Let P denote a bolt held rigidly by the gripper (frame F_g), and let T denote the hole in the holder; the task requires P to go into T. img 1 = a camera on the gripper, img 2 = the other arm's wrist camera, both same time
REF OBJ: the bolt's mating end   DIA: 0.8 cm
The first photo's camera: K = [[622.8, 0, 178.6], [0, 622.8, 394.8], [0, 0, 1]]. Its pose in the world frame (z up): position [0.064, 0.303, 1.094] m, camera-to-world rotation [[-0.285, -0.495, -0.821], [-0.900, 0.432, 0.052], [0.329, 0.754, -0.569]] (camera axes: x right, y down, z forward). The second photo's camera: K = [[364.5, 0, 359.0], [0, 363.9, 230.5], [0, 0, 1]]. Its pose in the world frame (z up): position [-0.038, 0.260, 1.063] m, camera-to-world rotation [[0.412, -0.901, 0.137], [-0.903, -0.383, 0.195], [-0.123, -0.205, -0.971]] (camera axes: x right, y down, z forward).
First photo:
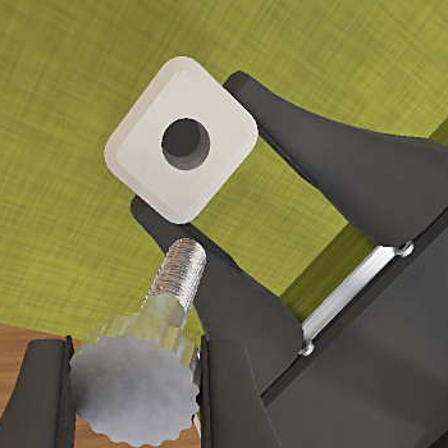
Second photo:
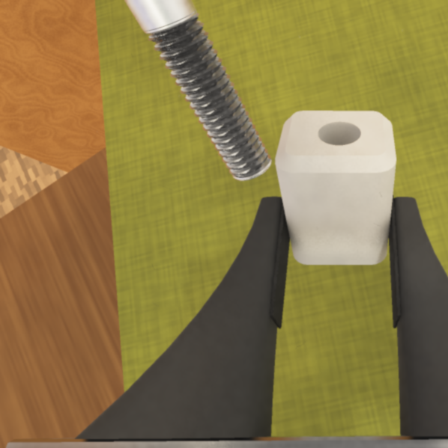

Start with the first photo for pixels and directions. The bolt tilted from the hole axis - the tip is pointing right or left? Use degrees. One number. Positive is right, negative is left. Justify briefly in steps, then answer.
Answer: Tip at [187, 256]
30 mm back along its center line: [158, 327]
If it were straight, that would be at [195, 300]
The difference has a component of 37.5 px left
At about 6.19 px/mm, that's 37.5 / 6.19 = 6.1 mm
Its back end leans asin(6.1 / 30) = 12° that way, so its tip points right
=> 12
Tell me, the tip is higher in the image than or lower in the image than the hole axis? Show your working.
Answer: Tip at [187, 256], hole at [185, 144]
Gap along the axis ≈ 1.1 mm
Pushed straight in, it lands at [186, 255]
Its miss has a component of 110.4 px toward the bottom of the picture
Scale that way ≈ 5.26 px/mm
Offset = 110.4 / 5.26 = 21.0 mm
=> Lower
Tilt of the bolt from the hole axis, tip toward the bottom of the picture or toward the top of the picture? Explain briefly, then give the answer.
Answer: Tip at [187, 256]
30 mm back along its center line: [158, 327]
If it were straight, that would be at [195, 300]
The difference has a component of 29.4 px toward the bottom of the picture
At about 5.93 px/mm, that's 29.4 / 5.93 = 5.0 mm
Its back end leans asin(5.0 / 30) = 10° that way, so its tip points toward the top of the picture
=> Up
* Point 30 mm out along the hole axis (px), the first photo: [195, 159]
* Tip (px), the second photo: [252, 168]
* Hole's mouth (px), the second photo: [339, 133]
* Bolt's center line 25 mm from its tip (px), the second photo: [172, 24]
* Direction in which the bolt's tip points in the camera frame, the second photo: [0.25, 0.69, 0.68]
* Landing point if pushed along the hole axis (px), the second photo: [253, 173]
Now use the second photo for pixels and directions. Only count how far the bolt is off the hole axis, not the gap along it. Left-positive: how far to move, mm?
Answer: -18.0 mm
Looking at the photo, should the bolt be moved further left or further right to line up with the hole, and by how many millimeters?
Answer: Further right, 18.0 mm
